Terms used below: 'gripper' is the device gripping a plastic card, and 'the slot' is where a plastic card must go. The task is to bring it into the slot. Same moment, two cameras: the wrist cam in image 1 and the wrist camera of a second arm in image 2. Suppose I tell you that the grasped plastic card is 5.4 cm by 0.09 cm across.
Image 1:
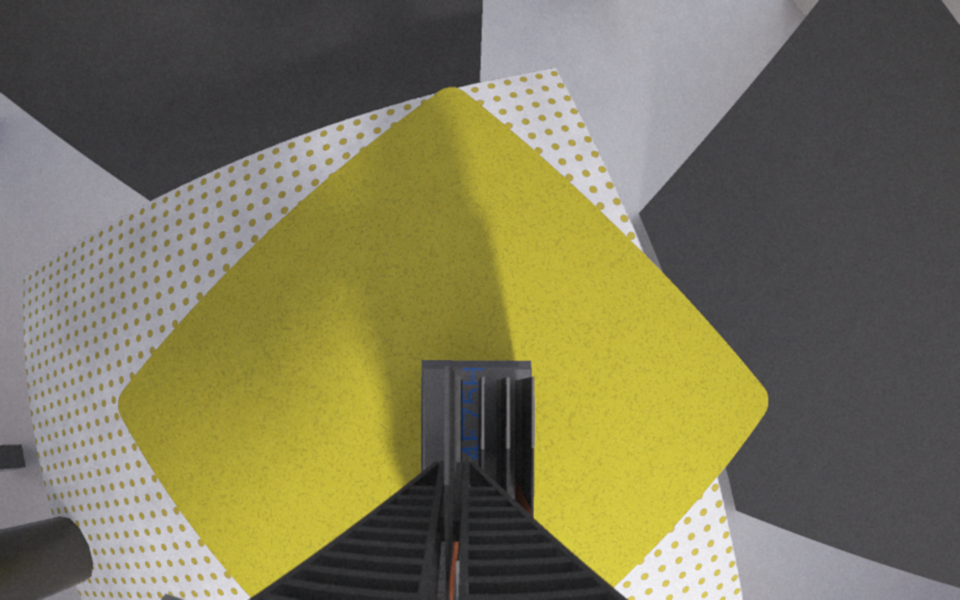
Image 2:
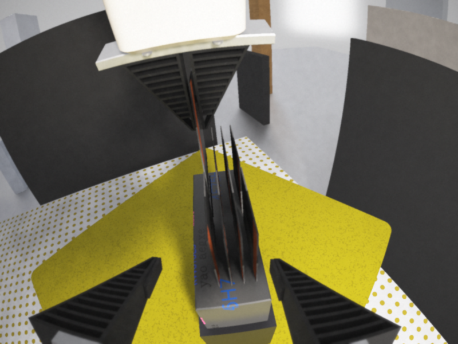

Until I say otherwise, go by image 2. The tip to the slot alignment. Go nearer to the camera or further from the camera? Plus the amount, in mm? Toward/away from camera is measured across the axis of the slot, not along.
nearer, 0.1 mm
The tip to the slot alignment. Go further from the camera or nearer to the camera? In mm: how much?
nearer, 0.1 mm
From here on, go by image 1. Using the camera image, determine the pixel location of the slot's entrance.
(460, 442)
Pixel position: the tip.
(459, 448)
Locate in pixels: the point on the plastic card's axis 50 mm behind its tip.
(454, 472)
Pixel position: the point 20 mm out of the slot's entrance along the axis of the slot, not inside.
(459, 448)
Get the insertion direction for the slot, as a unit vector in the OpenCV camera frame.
[-0.02, 0.20, 0.98]
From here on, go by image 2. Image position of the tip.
(207, 175)
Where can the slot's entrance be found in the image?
(211, 194)
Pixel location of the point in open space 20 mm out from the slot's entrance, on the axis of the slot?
(208, 177)
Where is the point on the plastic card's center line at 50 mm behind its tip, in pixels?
(198, 120)
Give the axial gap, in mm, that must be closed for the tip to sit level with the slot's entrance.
21.3 mm
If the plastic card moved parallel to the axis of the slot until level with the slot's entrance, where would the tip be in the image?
(211, 194)
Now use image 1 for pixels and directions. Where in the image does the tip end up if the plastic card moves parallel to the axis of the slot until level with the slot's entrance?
(460, 442)
